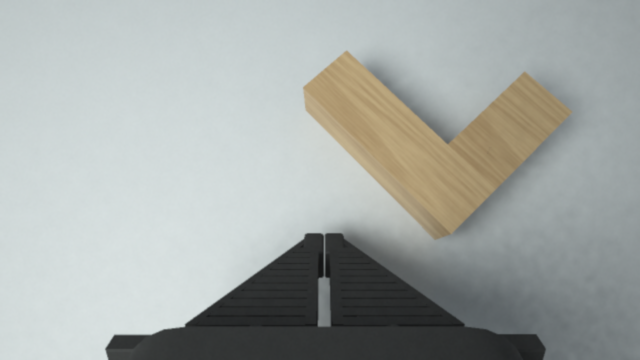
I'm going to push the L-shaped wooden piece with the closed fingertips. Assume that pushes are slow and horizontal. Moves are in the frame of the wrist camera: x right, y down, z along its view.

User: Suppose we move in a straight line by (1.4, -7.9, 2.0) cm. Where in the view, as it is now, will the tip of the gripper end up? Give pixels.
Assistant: (353, 66)

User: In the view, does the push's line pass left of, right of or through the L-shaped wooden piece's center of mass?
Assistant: Left of it

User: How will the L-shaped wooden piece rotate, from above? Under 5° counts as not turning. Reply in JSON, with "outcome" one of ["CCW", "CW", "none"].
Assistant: {"outcome": "CW"}
